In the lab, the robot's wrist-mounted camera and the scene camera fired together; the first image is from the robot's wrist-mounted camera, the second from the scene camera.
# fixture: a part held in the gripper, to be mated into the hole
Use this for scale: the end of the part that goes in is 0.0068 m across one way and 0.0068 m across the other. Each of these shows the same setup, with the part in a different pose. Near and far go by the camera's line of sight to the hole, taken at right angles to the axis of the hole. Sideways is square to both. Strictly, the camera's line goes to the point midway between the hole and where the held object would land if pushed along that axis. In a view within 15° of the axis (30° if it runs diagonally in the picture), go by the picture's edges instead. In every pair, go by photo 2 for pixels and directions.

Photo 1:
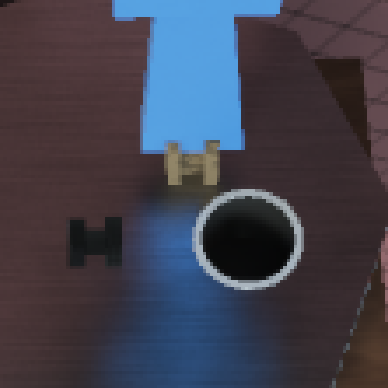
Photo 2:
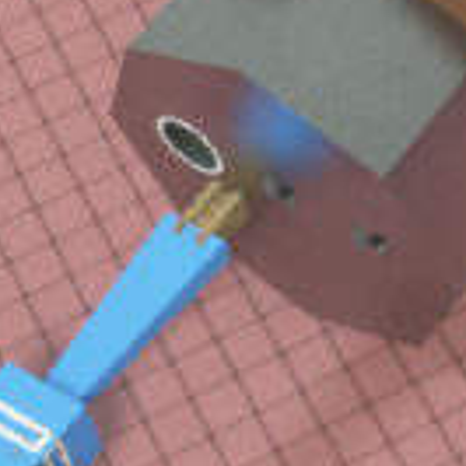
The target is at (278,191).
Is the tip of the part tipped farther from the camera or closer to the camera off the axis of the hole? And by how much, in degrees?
farther, 0.2°
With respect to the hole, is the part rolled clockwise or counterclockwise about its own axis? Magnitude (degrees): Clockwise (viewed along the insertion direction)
0.0°
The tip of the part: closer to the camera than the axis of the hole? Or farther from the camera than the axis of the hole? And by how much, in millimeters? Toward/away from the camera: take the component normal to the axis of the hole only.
farther, 16.3 mm

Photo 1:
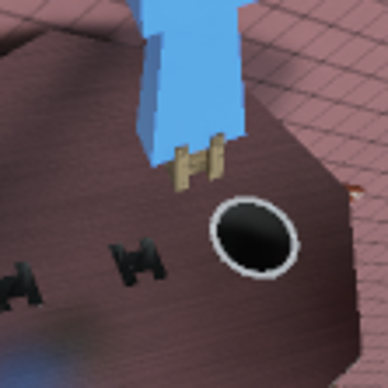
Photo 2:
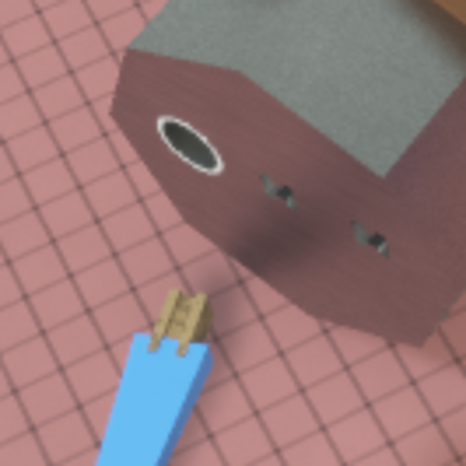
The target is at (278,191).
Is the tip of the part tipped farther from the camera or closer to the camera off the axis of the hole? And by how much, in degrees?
farther, 10.2°
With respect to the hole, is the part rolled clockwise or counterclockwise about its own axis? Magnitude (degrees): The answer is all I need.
clockwise, 0.4°
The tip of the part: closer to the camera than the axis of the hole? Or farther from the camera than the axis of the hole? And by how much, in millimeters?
farther, 1.3 mm

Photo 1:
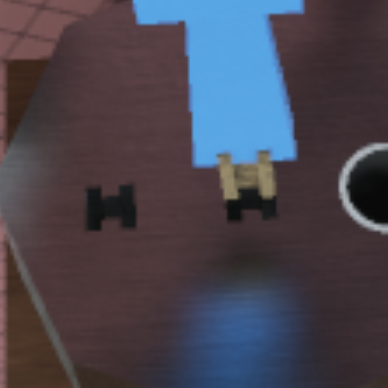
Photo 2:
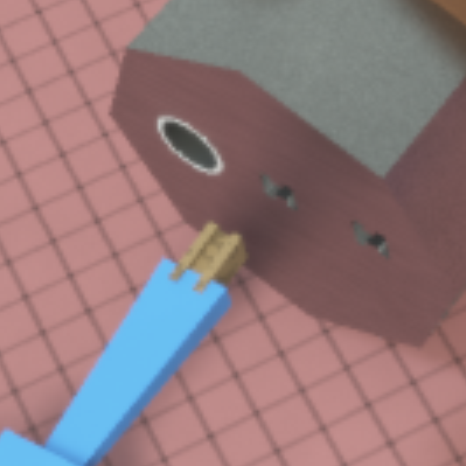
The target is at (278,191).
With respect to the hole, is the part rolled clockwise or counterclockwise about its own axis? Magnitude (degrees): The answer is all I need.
clockwise, 1.5°
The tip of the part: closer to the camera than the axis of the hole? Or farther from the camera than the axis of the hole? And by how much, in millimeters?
closer, 3.3 mm

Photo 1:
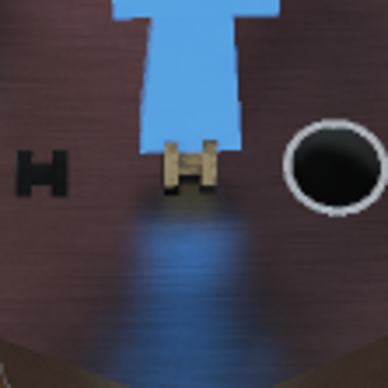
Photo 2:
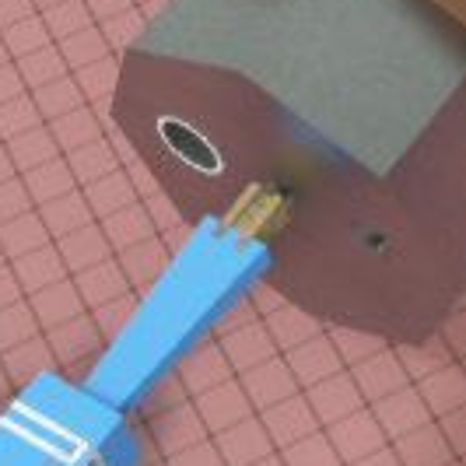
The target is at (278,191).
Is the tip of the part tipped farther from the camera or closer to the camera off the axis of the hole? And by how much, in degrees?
0.0°
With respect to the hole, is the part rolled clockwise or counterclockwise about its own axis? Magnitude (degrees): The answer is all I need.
0.0°
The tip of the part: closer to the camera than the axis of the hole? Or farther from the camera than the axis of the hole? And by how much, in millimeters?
0.0 mm

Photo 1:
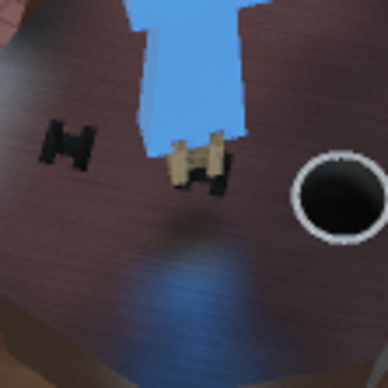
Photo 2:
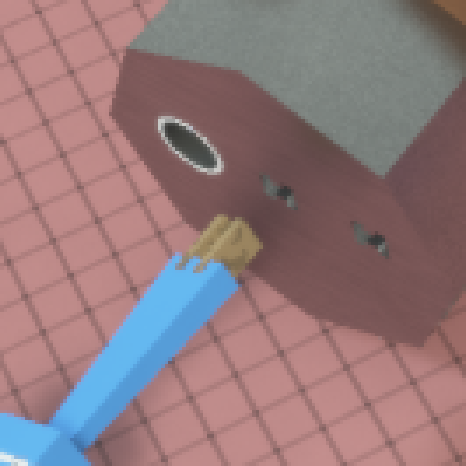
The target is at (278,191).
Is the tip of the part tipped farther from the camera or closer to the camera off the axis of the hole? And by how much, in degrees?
0.0°
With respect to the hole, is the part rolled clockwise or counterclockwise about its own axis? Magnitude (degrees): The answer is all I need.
counterclockwise, 26.8°
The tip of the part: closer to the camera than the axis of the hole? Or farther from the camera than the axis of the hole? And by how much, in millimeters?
closer, 4.0 mm
